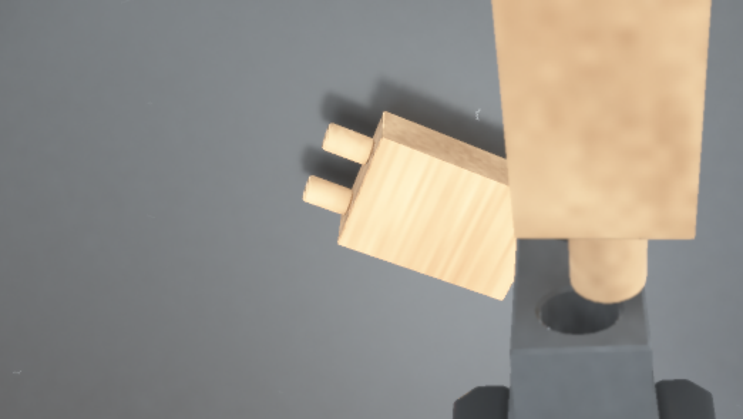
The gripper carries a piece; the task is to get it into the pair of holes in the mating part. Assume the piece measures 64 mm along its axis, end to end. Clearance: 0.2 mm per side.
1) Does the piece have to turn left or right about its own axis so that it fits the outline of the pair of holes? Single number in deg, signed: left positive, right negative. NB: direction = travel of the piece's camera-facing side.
-4
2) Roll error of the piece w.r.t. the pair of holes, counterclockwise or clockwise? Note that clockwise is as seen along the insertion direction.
Clockwise
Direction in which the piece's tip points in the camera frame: [0.04, 0.68, 0.73]
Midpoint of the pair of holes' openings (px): [577, 262]
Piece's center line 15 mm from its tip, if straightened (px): [609, 89]
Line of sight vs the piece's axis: 52 degrees
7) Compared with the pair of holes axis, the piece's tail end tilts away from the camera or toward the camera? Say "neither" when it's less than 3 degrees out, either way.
Toward
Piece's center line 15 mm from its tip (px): [609, 100]
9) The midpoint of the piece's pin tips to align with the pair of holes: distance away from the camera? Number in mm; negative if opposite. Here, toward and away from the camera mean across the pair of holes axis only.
-2.5
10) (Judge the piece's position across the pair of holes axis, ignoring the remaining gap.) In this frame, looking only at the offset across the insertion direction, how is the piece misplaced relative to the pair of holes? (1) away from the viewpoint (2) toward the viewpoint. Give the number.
1
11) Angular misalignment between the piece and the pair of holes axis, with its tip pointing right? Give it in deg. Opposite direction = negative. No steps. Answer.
0
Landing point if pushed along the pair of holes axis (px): [610, 249]
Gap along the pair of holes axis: 2.7 mm
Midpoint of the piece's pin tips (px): [610, 227]
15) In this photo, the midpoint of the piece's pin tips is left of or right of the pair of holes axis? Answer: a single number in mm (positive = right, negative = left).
3.5
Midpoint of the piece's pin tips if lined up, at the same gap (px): [577, 240]
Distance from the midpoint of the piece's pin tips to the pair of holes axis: 4.3 mm
